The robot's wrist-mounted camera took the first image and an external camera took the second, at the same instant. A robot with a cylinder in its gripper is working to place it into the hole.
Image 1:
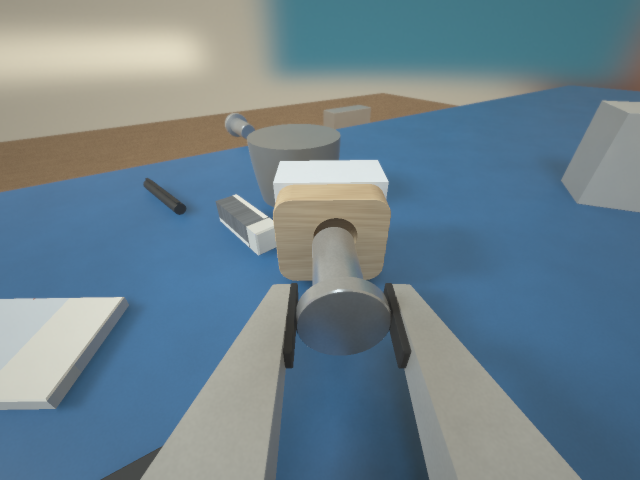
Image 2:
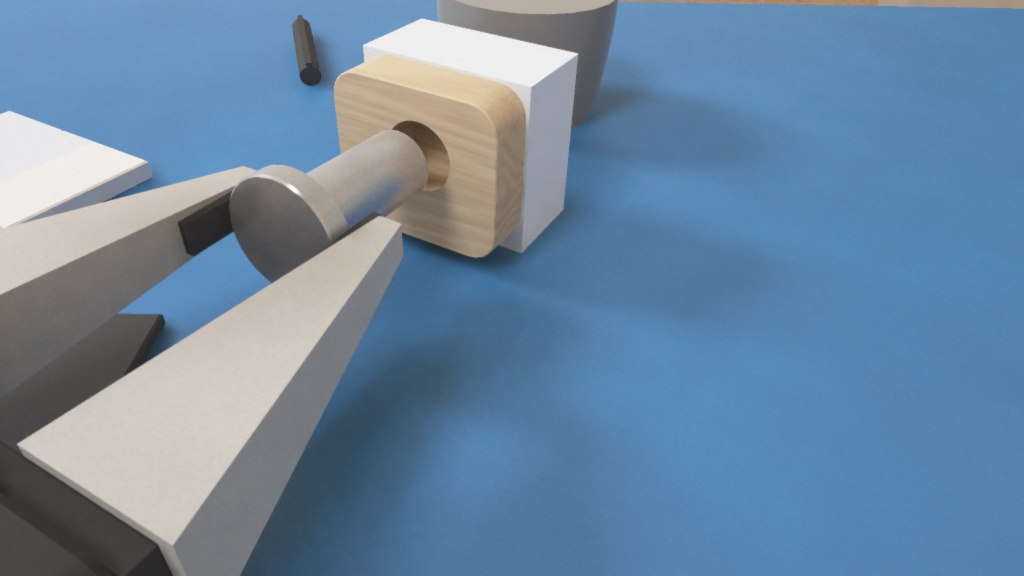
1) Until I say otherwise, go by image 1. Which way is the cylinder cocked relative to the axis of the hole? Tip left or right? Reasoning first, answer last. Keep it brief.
Tip at (333, 244)
30 mm back along its center line: (338, 288)
If it were straight, that would be at (336, 291)
The difference has a component of 2.6 px right
At about 2.7 px/mm, that's 2.6 / 2.7 = 1.0 mm
Its rear end leans asin(1.0 / 30) = 2° that way, so its tip points left
So: left
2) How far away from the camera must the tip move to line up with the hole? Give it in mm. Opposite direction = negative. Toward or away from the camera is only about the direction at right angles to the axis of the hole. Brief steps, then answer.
Image 1: tip at (333, 244), hole at (335, 237)
Image 2: tip at (400, 162), hole at (418, 156)
Let g be the gap along the axis, d the offset away from image 1's camera, and s the offset to the right in image 1
s ≈ -1.4 mm
In image 1 it looks 3.1 mm out along the axis: 0.57 g + 0.82 d + 0.01 s = 3.1
In image 2 it looks -1.4 mm across the axis (down is positive): 0.8 d + 0.6 s = -1.4
Solving: g = 6.5 mm, d = -0.7 mm
So: +0.7
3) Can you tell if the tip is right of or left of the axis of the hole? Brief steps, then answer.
Tip at (333, 244), hole at (335, 237)
Gap along the axis ≈ 6.5 mm
Pushed straight in, it lands at (332, 236)
Its miss has a component of 2.9 px left
Scale that way ≈ 2.09 px/mm
Offset = 2.9 / 2.09 = 1.4 mm
So: left
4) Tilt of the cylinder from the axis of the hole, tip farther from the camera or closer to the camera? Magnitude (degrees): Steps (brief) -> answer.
If it were straight, the cylinder would be seen about 36° from end-on
It's seen about 33° from end-on
Its rear end leans 36 - 33 = 3° closer to the camera, so its tip points farther from the camera
So: farther, 3°
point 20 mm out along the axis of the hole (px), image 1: (337, 264)
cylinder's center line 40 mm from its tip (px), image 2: (303, 224)
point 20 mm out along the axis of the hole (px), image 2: (374, 186)
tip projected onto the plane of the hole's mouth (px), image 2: (414, 153)
